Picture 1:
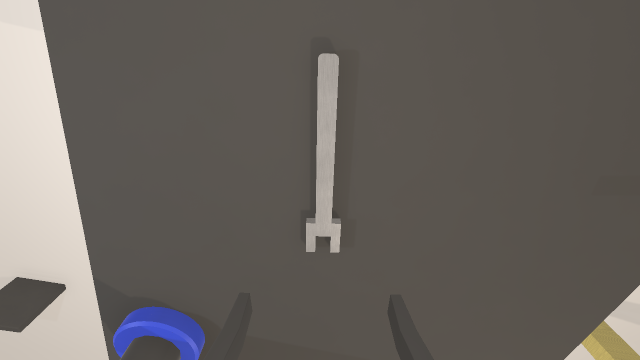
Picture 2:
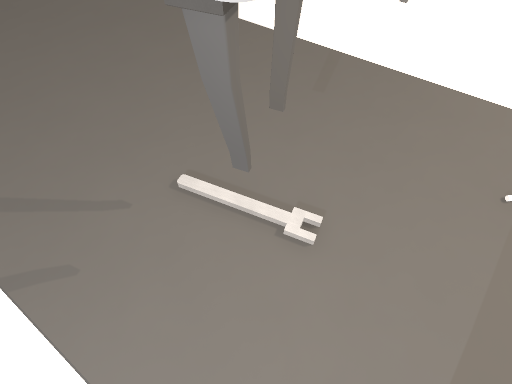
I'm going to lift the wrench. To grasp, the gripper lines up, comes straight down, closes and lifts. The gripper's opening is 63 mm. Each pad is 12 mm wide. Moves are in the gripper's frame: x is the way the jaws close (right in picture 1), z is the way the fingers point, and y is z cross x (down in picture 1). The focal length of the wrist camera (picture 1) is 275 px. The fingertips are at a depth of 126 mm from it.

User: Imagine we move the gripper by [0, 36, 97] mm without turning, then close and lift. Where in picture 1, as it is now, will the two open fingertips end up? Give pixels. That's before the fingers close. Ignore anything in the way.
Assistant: [283, 234] and [358, 235]

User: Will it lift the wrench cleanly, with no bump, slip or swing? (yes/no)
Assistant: no

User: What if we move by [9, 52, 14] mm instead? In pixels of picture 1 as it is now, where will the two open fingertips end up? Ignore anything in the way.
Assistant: [280, 345] and [388, 346]

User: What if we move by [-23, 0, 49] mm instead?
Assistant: [232, 235] and [334, 236]

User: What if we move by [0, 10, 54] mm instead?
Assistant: [272, 243] and [368, 244]

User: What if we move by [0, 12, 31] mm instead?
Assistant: [265, 272] and [374, 274]
